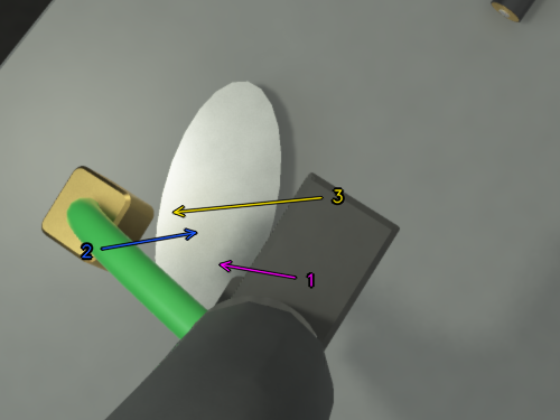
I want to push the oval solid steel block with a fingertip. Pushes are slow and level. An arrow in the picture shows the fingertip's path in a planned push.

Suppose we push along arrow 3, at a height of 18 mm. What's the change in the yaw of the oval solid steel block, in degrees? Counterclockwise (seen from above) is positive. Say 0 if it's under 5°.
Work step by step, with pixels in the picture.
The push goes from [321, 197] to [174, 212].
In the picture, it goes mostly left.
The center of mass is at [219, 206].
The push's line passes through the center of mass.
Pushing left, through the center of mass, slides it with almost no turn.
Answer: 0
